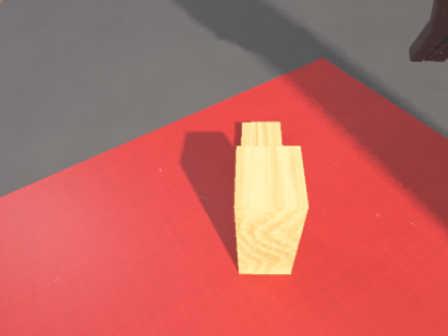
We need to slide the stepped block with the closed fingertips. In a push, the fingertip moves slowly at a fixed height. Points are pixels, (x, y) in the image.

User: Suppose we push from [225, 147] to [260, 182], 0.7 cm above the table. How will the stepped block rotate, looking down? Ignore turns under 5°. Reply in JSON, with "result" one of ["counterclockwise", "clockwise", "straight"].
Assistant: {"result": "clockwise"}
